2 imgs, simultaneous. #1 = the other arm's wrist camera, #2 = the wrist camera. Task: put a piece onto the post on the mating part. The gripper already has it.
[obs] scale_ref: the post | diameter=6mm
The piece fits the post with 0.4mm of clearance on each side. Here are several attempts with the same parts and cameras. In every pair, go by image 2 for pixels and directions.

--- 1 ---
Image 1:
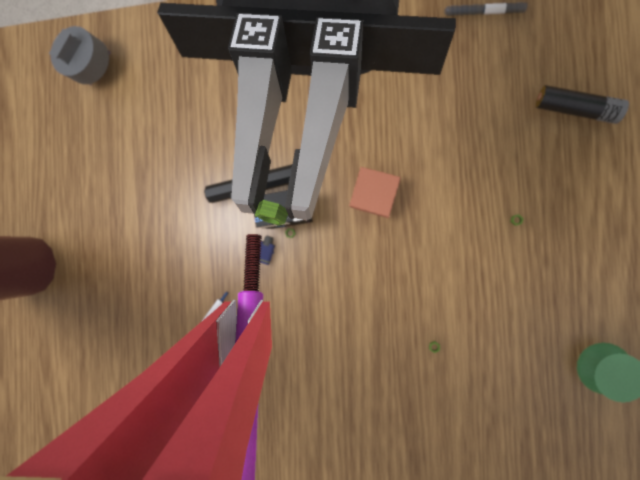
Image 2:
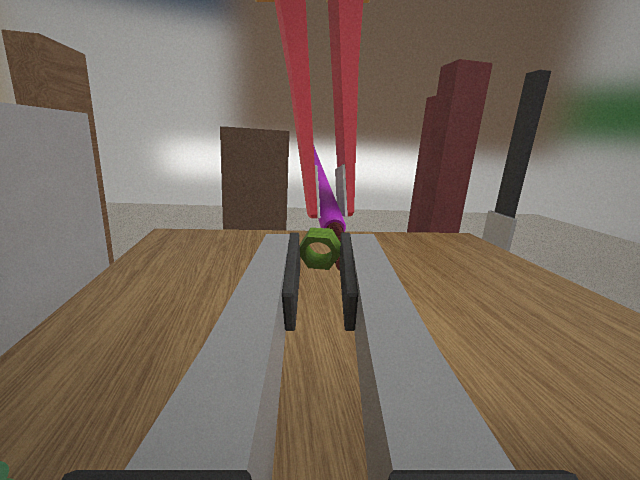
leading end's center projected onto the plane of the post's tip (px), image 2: (320, 237)

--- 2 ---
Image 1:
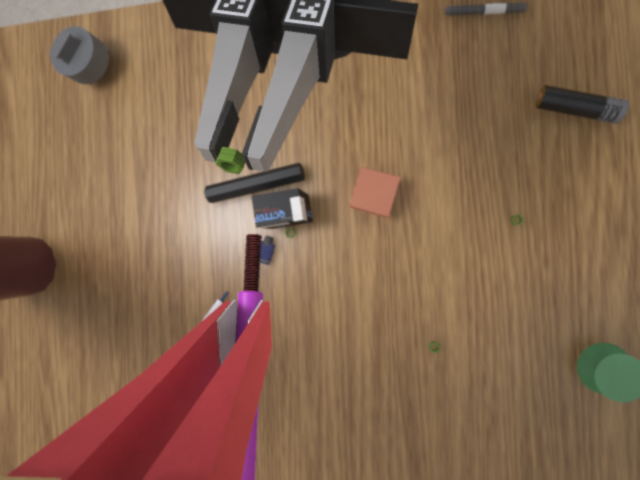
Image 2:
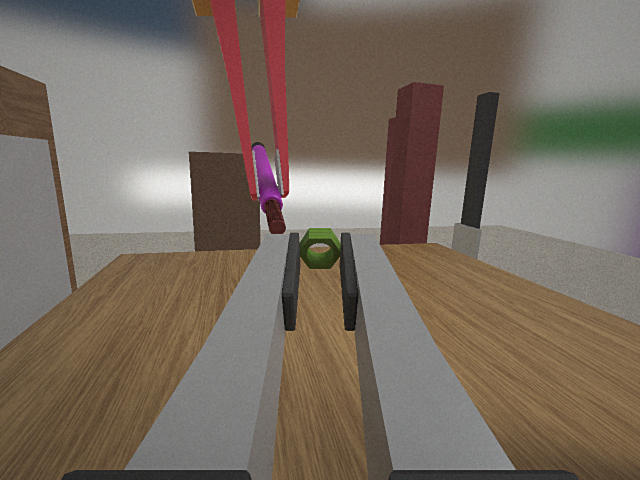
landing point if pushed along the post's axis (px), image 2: (303, 207)

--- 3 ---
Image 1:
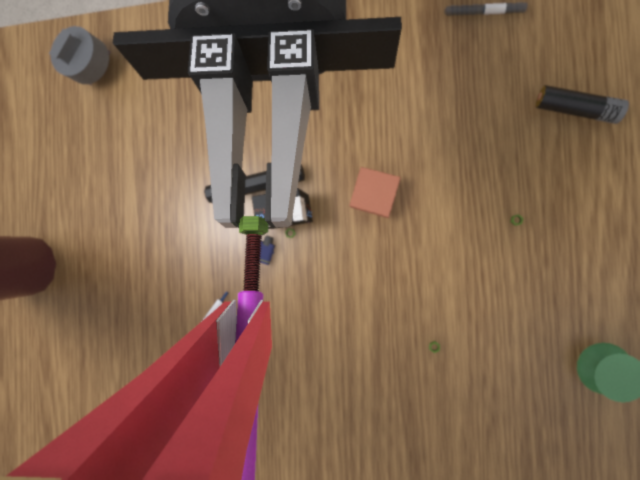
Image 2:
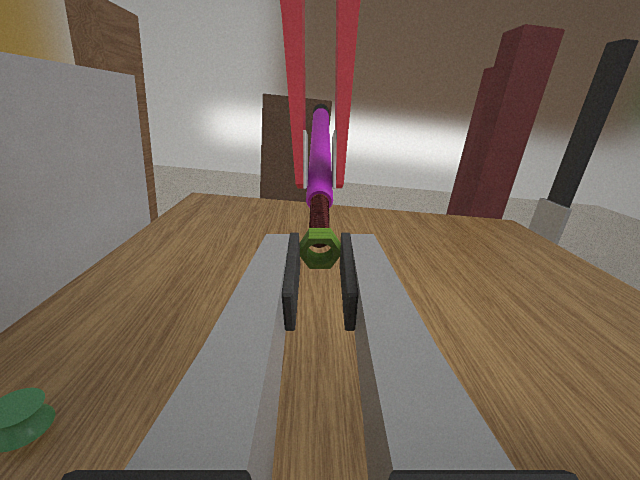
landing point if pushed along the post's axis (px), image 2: (320, 240)

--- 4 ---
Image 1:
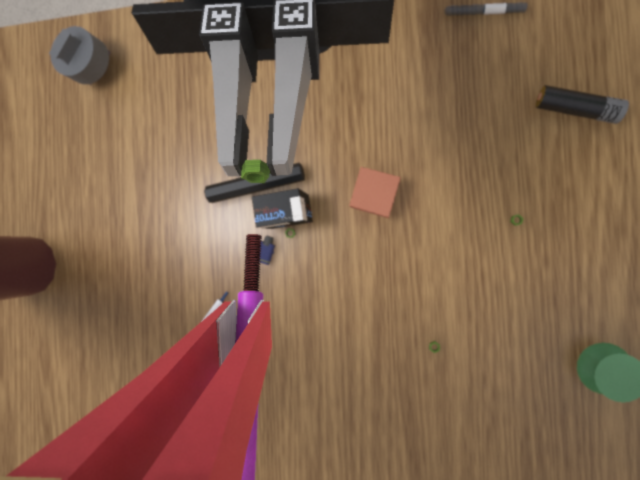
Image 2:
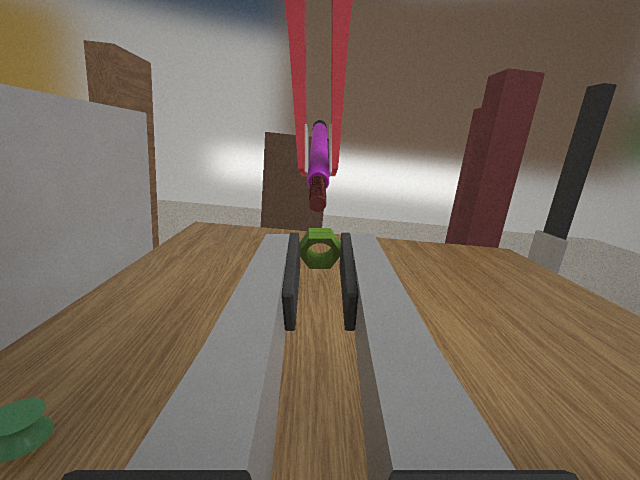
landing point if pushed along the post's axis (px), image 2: (320, 206)
